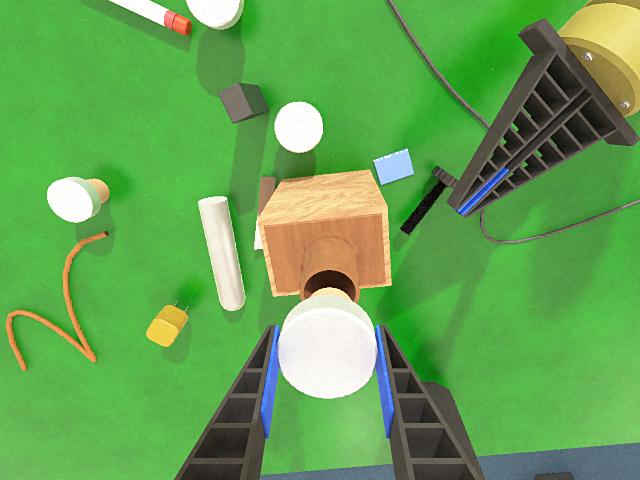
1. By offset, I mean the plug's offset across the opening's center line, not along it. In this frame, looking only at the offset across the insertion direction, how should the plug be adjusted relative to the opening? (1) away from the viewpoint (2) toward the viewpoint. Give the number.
1
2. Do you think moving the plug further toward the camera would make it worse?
Yes
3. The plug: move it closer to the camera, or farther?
Farther
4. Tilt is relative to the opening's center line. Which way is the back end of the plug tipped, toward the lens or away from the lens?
Toward the lens
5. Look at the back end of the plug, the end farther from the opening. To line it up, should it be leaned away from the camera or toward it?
Away
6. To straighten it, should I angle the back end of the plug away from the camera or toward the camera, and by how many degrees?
Away from the camera, 8.3 degrees
